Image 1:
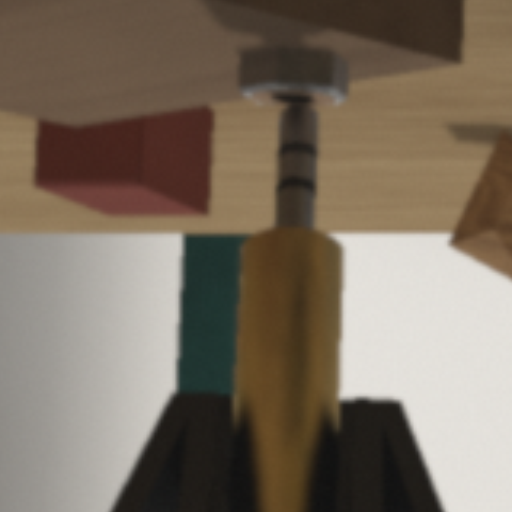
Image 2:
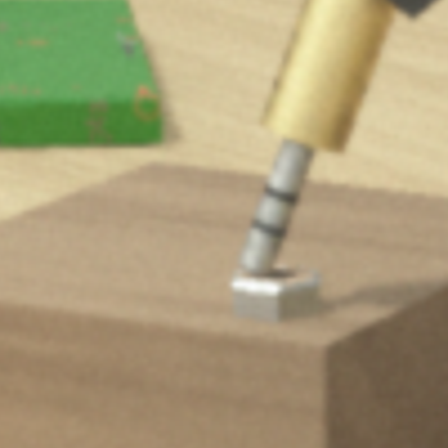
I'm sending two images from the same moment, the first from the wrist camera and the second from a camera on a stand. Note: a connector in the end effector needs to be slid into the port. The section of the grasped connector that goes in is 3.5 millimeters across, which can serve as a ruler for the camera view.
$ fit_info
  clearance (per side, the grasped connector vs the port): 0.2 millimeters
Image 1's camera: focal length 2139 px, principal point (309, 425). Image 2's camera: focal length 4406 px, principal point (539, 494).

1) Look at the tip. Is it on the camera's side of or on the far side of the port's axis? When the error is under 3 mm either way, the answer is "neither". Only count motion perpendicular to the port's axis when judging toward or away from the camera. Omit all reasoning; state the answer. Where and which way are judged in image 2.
neither
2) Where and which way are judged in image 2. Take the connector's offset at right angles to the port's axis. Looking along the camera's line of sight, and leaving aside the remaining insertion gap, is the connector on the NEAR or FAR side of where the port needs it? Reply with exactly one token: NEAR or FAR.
NEAR
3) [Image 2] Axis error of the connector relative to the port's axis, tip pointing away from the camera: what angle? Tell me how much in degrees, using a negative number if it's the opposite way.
-5
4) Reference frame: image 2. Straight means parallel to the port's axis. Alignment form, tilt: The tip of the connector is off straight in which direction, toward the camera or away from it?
The tip is off straight by 5° toward the camera.
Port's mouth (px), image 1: (293, 98)
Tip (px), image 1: (299, 110)
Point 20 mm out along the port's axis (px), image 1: (282, 327)
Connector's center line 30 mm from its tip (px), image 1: (286, 422)
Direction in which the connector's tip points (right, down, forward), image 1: [0.03, -0.92, 0.39]
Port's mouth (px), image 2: (276, 275)
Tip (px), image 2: (253, 272)
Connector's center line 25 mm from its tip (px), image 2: (341, 31)
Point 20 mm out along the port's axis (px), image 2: (275, 73)
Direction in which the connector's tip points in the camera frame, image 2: [-0.35, 0.92, 0.17]
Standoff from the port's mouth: 0.6 mm
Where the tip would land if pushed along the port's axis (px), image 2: (253, 278)
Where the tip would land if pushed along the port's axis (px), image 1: (299, 104)
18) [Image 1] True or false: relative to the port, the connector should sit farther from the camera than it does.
False
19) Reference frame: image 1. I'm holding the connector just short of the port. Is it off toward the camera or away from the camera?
It's off away from the camera.
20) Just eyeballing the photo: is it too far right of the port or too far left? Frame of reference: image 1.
It's too far right.
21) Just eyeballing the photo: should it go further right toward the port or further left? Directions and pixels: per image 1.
It should go further left.
